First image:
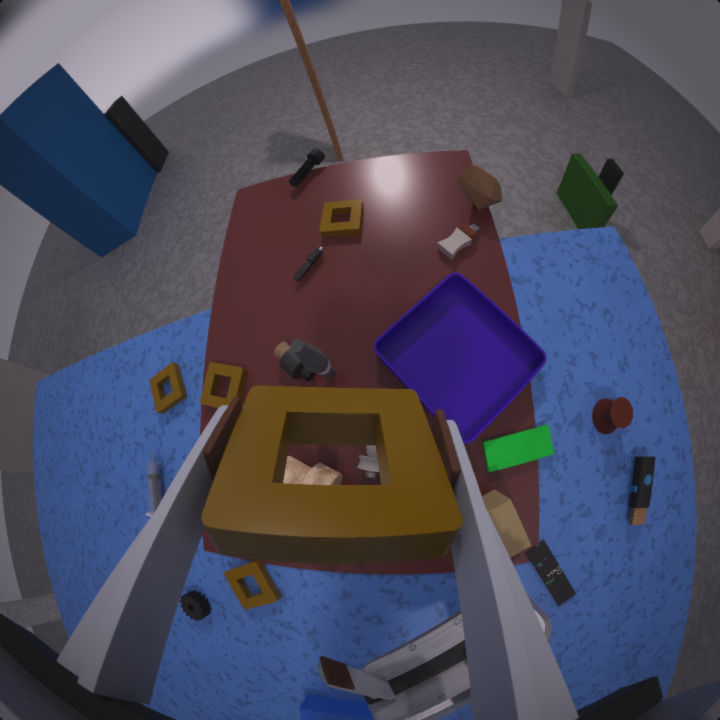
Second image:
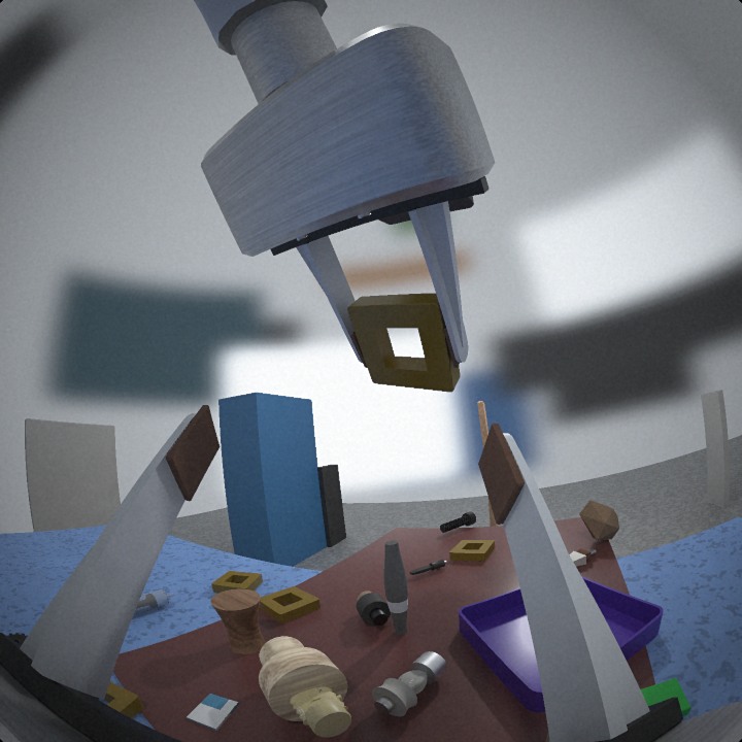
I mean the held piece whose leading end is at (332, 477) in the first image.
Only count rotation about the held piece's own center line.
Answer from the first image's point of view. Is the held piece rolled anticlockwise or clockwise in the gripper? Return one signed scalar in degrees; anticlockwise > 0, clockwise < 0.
5
